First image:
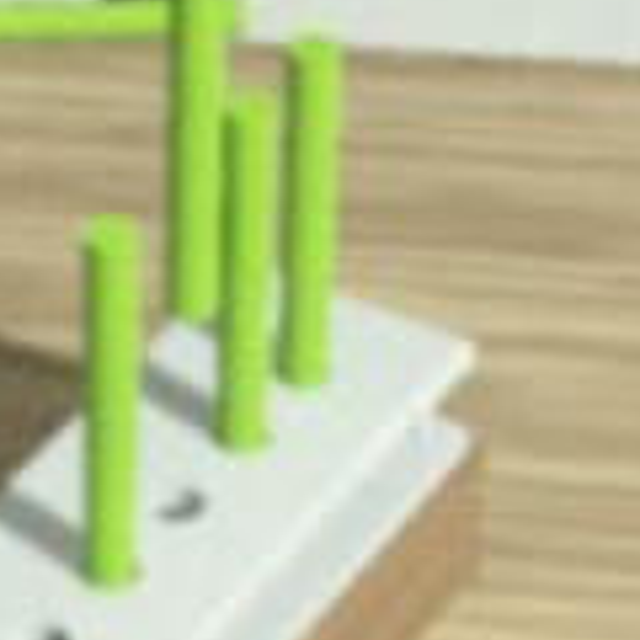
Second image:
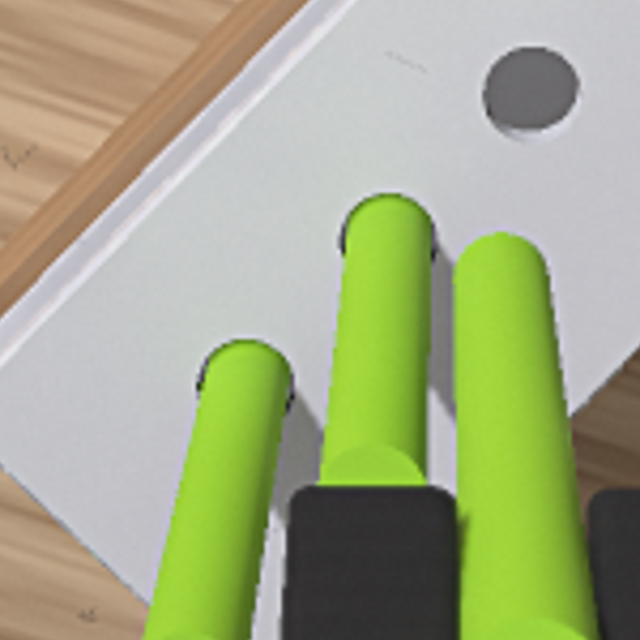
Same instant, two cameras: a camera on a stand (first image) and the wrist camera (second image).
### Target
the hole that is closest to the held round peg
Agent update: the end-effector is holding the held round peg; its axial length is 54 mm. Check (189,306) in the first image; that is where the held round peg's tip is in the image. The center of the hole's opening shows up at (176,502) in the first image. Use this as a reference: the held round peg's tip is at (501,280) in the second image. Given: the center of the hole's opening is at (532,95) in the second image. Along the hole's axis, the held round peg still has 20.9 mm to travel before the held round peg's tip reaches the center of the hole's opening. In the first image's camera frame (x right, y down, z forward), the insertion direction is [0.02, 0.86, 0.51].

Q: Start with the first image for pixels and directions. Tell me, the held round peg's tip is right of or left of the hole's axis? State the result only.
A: right
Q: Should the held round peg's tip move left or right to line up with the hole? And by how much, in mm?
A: left, 1.1 mm
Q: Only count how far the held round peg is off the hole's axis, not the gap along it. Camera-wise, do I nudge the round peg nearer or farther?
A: nearer
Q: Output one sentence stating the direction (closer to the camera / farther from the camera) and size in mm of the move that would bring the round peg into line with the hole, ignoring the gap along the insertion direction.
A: Move it 5.8 mm closer to the camera.
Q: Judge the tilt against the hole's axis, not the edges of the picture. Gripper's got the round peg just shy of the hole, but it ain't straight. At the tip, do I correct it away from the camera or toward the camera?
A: Toward
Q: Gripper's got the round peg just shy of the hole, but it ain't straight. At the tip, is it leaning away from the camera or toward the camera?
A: Away
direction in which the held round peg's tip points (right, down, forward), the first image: [0.02, 0.84, 0.54]
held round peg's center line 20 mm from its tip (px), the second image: (510,395)
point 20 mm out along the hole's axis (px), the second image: (543,183)
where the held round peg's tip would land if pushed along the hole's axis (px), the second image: (494,177)
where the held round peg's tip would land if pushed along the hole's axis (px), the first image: (187,468)
